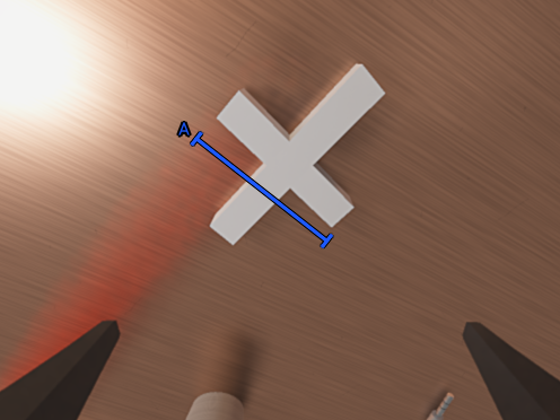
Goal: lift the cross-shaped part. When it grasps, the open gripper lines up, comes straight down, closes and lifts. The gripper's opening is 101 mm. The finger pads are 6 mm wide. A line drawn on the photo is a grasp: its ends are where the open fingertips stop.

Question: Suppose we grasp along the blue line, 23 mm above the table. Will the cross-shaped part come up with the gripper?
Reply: No.
